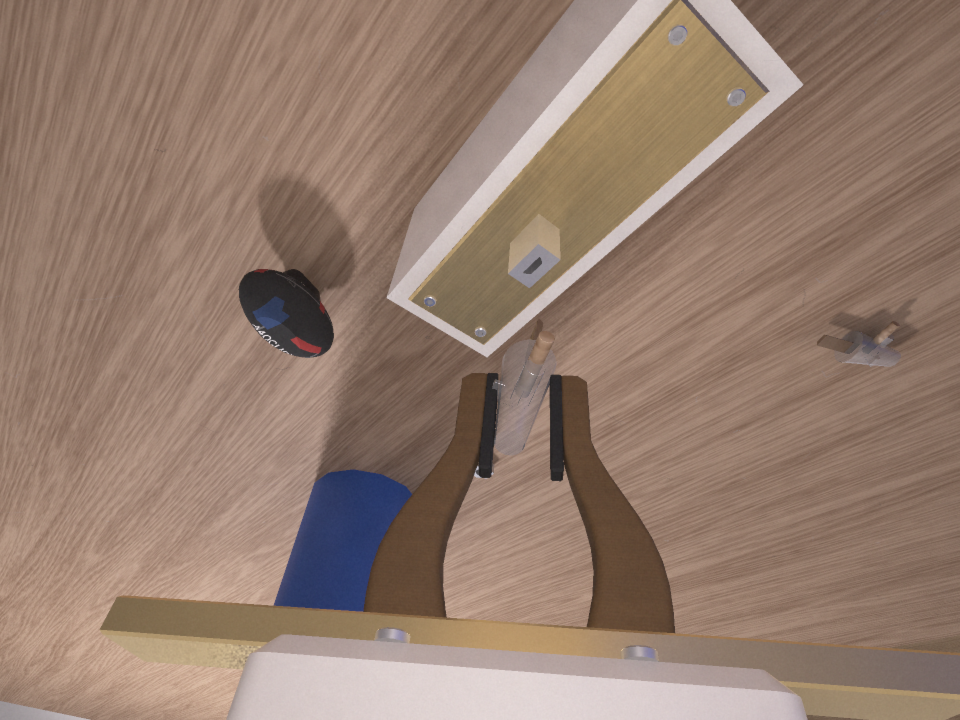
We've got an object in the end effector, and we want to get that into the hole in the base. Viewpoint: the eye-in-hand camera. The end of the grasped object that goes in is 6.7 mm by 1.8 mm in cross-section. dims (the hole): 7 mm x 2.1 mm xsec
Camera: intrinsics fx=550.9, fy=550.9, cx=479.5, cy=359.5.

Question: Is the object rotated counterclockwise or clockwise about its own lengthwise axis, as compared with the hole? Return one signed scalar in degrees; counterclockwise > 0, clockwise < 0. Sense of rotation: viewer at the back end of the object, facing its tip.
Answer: 24
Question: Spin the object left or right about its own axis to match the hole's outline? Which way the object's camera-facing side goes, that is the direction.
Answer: Right
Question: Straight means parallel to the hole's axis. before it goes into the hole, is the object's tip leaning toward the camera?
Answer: no
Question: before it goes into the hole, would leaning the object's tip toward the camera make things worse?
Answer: no
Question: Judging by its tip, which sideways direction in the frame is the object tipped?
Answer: Right
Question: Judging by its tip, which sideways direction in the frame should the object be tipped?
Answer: Left
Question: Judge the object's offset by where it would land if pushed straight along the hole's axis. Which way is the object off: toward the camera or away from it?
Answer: Away from the camera, 4.9 mm.
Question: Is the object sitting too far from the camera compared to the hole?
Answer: Yes
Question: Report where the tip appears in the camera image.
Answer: [537, 328]
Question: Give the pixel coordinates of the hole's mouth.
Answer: [533, 266]
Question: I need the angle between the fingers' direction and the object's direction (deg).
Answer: 9
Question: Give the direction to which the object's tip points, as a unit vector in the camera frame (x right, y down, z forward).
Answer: [0.23, -0.67, 0.70]
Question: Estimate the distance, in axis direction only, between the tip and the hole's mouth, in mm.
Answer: 19.6
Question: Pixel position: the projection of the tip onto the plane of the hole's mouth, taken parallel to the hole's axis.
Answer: [538, 281]
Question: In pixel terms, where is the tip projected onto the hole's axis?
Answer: [532, 313]
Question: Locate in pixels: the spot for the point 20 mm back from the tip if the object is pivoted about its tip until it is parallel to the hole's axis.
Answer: [537, 386]
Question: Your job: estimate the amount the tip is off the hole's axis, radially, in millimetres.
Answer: 5.1
